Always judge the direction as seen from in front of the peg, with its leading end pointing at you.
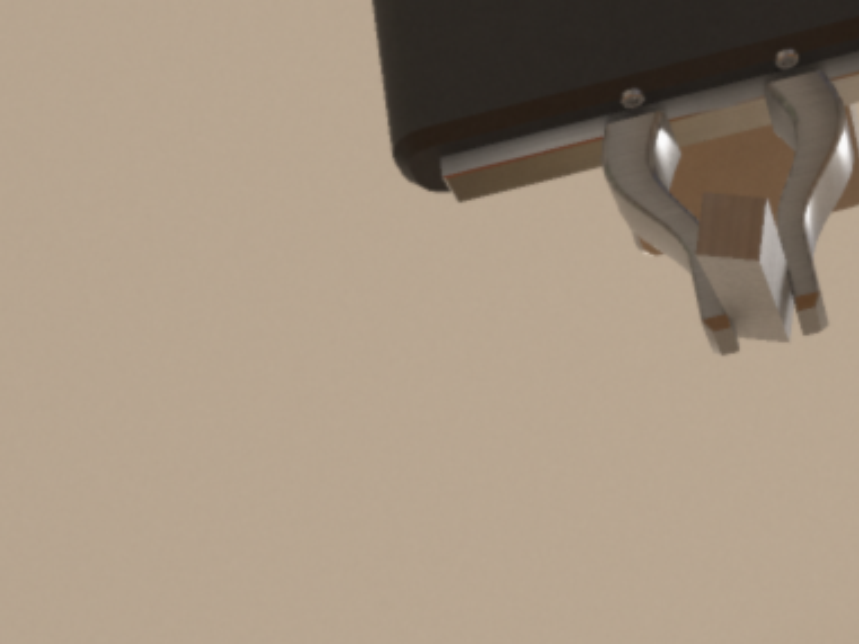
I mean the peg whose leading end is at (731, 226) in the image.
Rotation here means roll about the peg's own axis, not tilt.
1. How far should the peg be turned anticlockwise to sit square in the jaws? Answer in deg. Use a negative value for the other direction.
20

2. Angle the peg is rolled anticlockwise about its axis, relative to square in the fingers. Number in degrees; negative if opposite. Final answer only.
-20
